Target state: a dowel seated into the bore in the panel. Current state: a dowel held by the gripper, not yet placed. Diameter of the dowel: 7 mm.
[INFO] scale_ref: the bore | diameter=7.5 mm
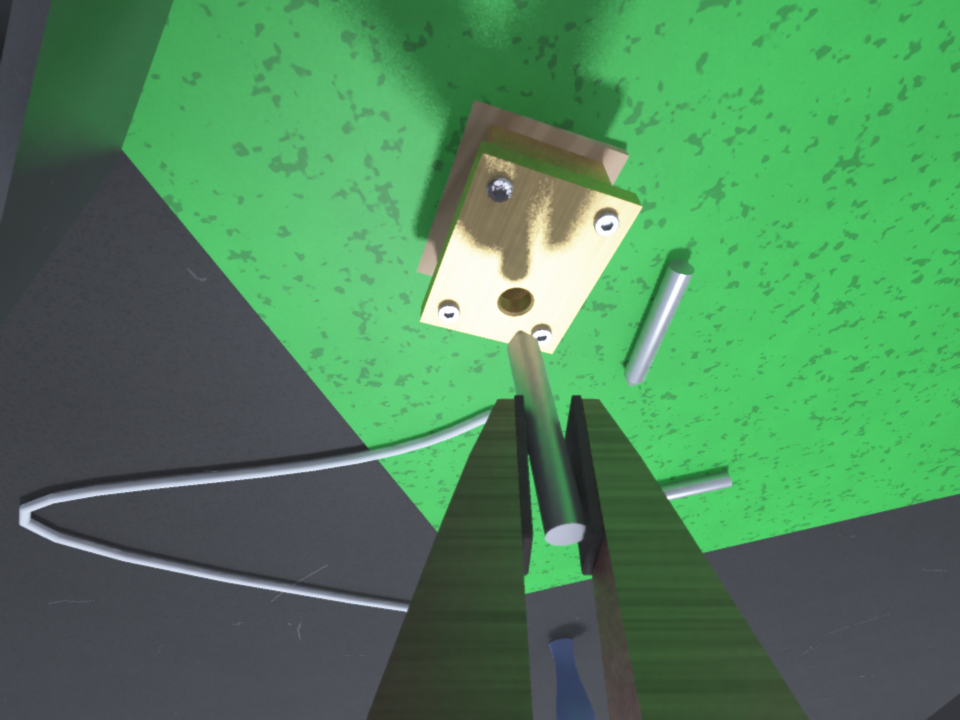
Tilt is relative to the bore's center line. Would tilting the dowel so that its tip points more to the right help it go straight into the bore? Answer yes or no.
yes
